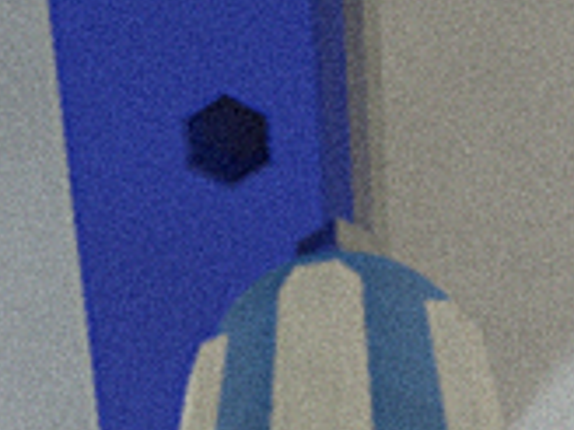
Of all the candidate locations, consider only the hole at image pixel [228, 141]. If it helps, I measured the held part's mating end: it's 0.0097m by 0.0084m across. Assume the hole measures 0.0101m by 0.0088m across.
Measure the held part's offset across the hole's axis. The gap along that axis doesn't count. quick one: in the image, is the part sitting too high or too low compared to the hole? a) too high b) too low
b
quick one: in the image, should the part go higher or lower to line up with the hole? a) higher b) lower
a
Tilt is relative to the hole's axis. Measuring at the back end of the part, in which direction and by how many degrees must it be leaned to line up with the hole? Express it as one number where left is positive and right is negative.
+4°
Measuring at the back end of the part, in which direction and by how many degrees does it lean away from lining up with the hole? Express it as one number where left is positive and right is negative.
-4°
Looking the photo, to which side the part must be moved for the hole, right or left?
Left
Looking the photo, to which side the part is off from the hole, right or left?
Right
